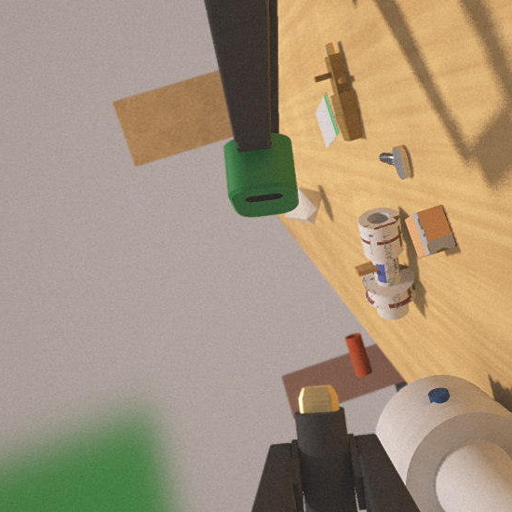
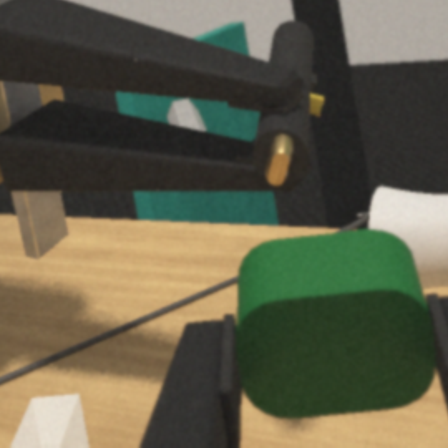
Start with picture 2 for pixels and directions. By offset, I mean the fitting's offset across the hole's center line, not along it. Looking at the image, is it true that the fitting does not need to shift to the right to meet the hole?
No

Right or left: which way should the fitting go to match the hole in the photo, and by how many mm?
Right, 2.0 mm

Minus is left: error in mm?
-2.0 mm

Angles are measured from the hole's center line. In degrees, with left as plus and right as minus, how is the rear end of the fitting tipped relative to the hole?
-5°

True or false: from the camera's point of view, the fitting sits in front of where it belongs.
False
